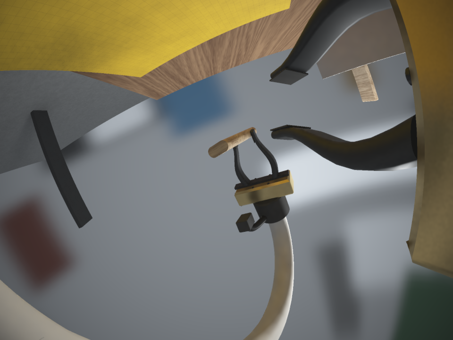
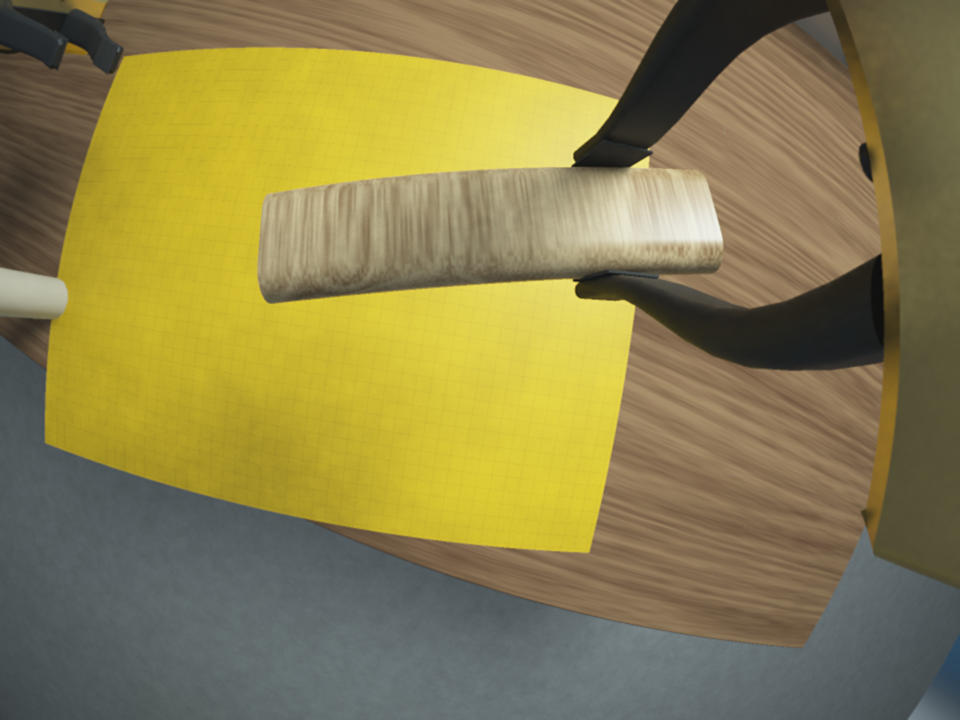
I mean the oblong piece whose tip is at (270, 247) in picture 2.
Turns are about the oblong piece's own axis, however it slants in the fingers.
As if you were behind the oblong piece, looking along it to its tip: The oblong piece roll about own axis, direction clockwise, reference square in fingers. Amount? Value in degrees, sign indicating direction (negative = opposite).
+12

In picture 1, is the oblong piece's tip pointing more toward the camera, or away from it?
toward

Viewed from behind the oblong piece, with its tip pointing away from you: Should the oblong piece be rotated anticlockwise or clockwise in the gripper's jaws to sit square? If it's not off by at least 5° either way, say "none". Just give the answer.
anticlockwise
